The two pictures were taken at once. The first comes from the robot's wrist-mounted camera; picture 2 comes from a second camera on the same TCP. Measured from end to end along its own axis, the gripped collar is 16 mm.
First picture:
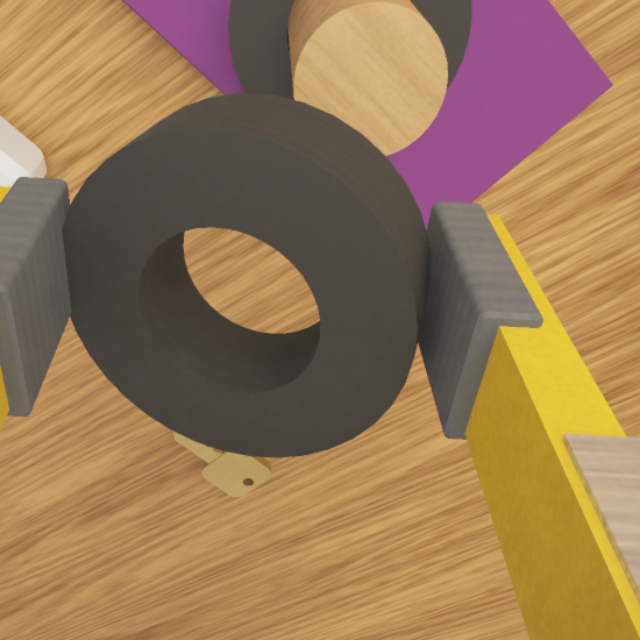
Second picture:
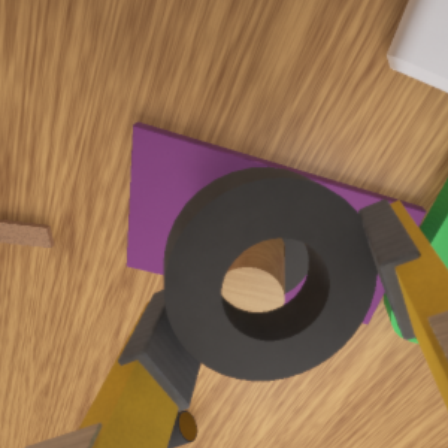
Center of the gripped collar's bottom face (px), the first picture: (262, 262)
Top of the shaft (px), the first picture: (370, 85)
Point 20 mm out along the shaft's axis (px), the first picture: (386, 128)
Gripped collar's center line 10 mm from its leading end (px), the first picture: (240, 295)
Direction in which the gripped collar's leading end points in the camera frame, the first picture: [0.30, -0.54, 0.78]
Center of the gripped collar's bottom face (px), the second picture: (262, 268)
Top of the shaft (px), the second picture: (249, 298)
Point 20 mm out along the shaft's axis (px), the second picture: (244, 334)
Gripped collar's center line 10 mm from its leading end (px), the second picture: (271, 283)
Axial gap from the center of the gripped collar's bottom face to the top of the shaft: 23.8 mm
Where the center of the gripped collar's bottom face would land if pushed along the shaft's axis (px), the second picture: (266, 231)
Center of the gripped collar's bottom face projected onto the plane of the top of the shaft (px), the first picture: (263, 194)
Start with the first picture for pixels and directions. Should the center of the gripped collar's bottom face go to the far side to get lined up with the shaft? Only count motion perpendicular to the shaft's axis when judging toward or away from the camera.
No
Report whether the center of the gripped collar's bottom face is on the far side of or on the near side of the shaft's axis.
Far side
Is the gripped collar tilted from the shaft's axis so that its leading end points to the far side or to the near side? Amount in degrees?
4 deg to the far side
